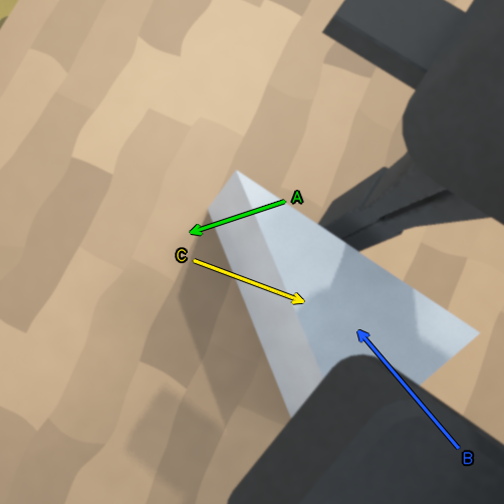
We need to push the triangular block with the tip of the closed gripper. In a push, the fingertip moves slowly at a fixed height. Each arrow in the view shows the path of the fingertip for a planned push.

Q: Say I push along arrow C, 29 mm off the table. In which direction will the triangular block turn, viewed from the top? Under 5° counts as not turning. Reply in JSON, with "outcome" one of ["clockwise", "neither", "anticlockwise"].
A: {"outcome": "clockwise"}
